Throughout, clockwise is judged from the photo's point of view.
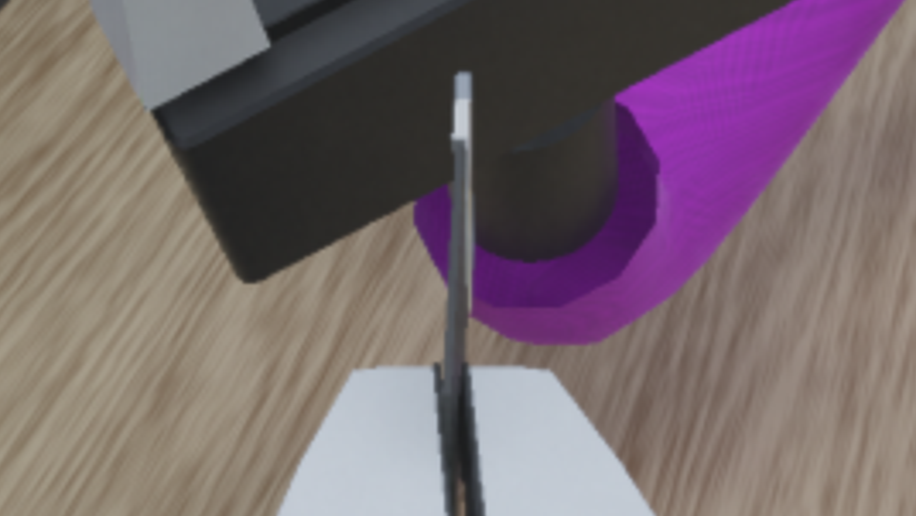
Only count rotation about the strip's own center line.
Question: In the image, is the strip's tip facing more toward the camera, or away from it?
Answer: away

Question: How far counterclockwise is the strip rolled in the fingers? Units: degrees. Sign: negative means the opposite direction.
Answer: 5
